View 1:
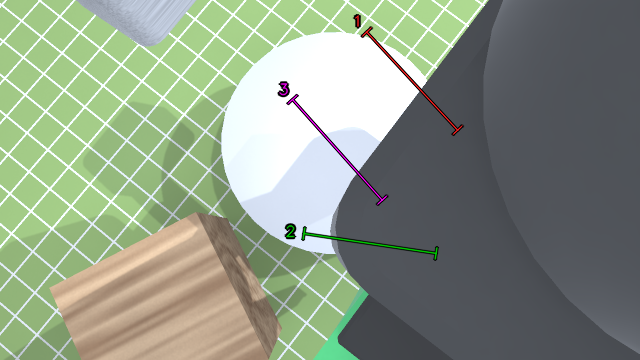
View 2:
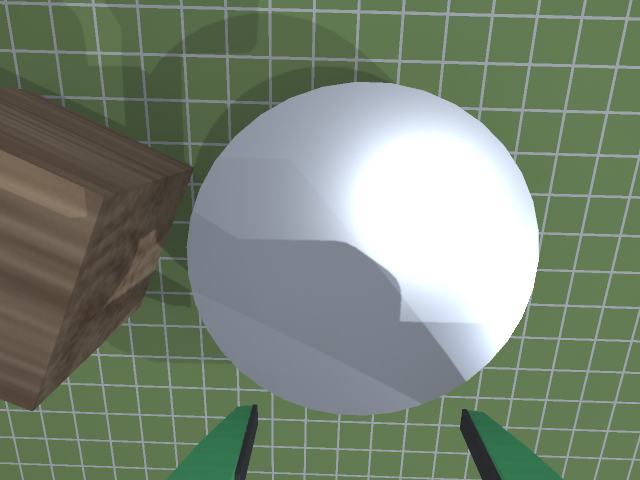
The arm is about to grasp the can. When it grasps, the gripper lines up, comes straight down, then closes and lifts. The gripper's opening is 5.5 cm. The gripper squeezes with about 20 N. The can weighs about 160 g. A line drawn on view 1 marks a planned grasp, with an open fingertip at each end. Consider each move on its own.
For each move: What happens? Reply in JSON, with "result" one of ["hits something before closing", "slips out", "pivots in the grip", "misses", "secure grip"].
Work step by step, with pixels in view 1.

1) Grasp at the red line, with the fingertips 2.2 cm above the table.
Open fingertips: (366, 32) and (457, 130)
Way in: clear.
The fingers overlap it by 1.3 cm from their tips.
They meet a corner or a slope.
That's too steep for friction to hold.
Answer: {"result": "slips out"}

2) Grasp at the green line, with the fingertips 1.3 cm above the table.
Open fingertips: (303, 233) and (436, 253)
Way in: a finger hits the can at (297, 240).
Answer: {"result": "hits something before closing"}
